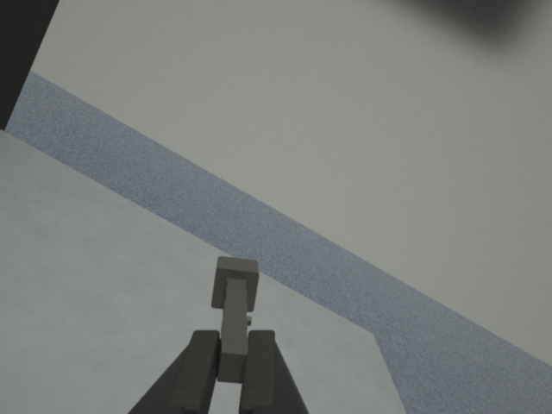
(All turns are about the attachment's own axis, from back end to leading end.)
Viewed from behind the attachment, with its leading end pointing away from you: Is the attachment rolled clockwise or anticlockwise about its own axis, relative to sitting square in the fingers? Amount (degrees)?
9.3 degrees clockwise
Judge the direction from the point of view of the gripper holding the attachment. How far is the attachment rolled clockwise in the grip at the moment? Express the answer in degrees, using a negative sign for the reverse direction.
9.3
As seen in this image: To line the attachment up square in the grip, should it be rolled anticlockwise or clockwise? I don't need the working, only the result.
anticlockwise
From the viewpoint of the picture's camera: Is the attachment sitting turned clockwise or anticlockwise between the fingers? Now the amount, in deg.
9.3 degrees clockwise
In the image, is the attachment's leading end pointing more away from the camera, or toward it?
away
